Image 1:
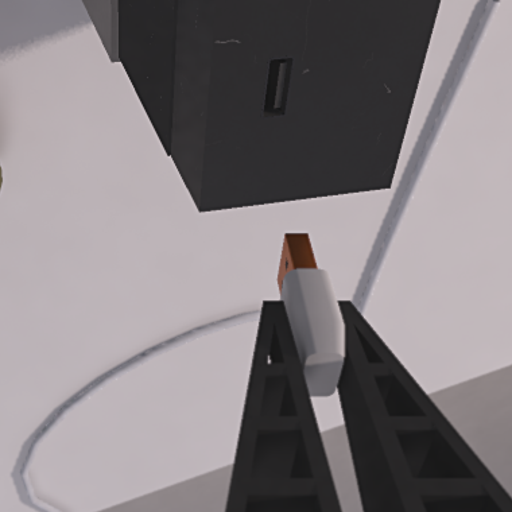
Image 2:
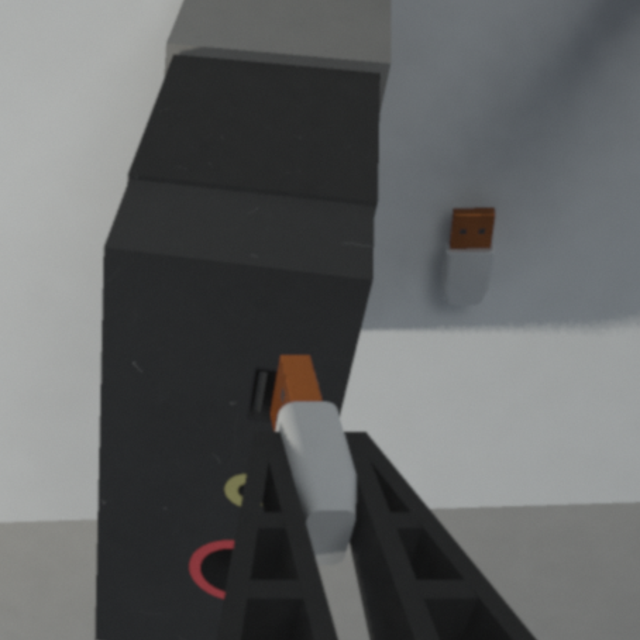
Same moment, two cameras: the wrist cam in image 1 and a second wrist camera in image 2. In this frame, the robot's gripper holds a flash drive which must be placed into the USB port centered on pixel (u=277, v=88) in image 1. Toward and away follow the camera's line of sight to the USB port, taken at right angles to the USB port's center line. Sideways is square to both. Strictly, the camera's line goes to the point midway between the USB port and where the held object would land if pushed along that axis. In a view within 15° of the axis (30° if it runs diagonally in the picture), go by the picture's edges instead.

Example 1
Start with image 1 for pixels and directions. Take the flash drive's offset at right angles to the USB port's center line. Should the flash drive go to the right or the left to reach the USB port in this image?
The right
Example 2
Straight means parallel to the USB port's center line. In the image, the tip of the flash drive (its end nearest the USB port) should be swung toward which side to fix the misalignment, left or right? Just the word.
left
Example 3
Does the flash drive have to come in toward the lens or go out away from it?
in
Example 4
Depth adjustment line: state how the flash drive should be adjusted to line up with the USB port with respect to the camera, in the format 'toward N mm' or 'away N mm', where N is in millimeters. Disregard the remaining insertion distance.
toward 17.1 mm
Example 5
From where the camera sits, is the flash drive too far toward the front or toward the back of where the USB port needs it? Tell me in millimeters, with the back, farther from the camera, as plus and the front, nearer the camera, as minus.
+17.1 mm
